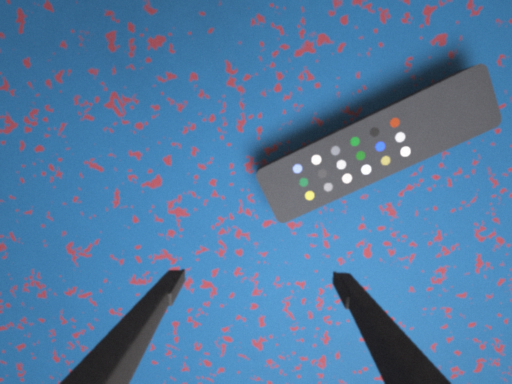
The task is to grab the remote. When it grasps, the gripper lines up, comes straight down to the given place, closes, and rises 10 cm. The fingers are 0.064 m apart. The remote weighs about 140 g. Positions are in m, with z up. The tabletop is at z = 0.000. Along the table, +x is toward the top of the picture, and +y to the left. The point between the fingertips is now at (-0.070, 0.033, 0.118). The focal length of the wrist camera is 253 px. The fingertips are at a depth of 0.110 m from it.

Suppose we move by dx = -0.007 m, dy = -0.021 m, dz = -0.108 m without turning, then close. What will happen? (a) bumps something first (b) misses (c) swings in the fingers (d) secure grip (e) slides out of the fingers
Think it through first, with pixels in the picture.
Open fingertips: (246, 216) and (321, 217)
Their height above the table: 0.010 m
Way in: clear.
The fingers overlap it by 0.009 m from their tips.
They meet a corner or a slope.
That's too steep for friction to hold.
Answer: e
